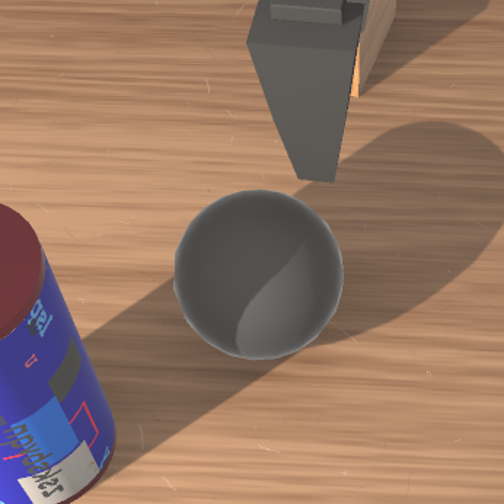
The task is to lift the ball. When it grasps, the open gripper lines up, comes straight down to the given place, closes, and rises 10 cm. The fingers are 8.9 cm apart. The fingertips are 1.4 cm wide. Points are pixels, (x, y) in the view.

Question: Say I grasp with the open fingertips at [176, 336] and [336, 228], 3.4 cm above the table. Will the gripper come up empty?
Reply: No.
